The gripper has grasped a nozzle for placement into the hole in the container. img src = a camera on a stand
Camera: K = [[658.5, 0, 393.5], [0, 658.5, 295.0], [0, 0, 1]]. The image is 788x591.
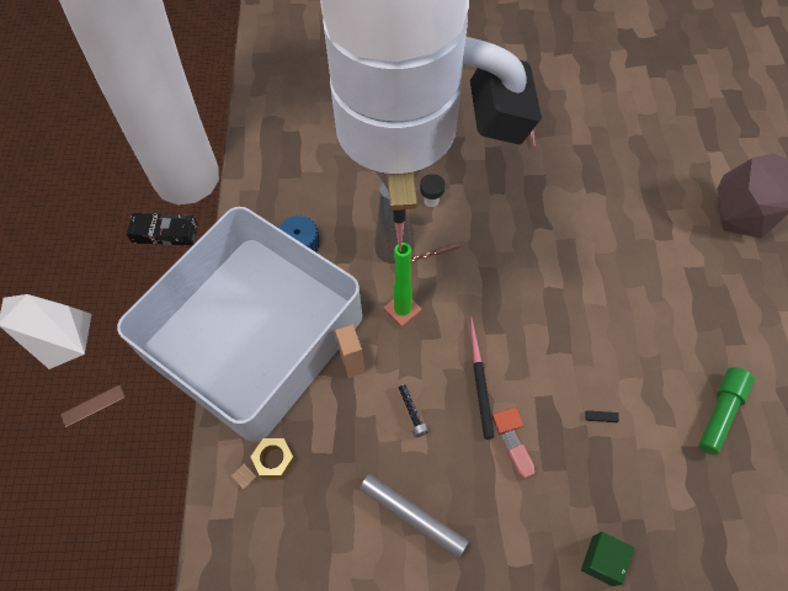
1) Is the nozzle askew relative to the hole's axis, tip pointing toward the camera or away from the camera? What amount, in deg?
Away, 0.3 degrees
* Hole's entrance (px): (402,249)
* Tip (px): (400,251)
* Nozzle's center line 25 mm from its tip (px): (399,235)
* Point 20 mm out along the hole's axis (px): (402,236)
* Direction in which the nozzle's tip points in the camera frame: [0.02, 0.45, 0.89]
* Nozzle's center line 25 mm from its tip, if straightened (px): (400,235)
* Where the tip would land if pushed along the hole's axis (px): (400,251)
